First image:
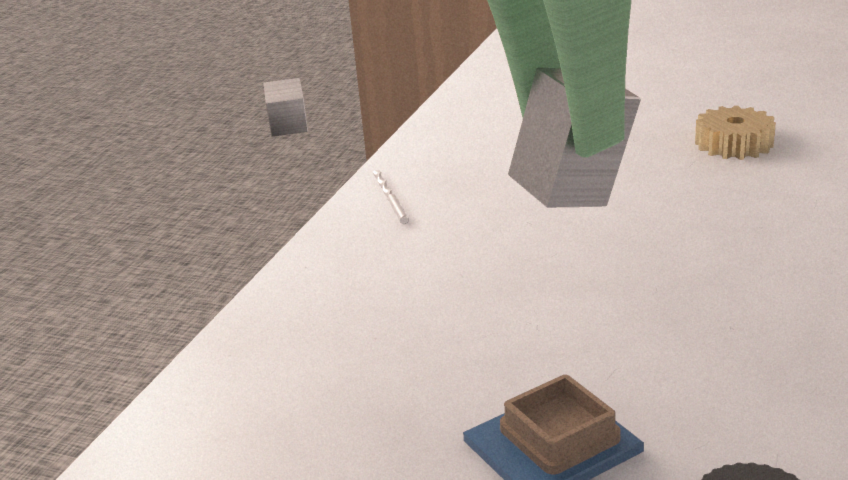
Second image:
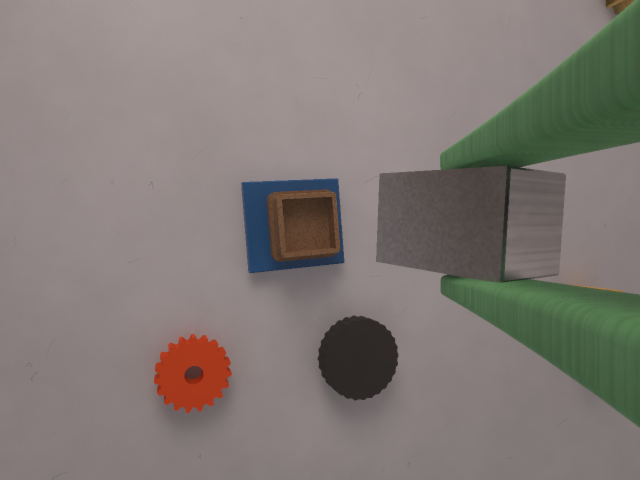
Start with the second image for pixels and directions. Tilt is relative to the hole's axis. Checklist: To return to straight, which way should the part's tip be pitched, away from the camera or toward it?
The tip should be pitched 15.8° away from the camera.
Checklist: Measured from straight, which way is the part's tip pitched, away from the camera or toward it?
The tip is pitched 15.8° toward the camera.
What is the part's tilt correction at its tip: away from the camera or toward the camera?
The tip needs 15.8° away from the camera.
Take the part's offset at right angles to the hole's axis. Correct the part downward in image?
No
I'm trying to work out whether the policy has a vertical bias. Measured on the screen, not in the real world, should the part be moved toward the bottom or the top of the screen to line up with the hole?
Top
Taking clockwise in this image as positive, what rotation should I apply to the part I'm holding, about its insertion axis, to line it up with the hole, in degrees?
-4.1°
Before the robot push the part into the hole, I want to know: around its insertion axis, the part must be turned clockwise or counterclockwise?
Counterclockwise
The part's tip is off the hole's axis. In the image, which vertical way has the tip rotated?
Up
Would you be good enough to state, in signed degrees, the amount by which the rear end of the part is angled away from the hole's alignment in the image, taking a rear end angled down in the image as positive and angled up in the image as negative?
+6.0°
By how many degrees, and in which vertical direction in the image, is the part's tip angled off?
6.0° up
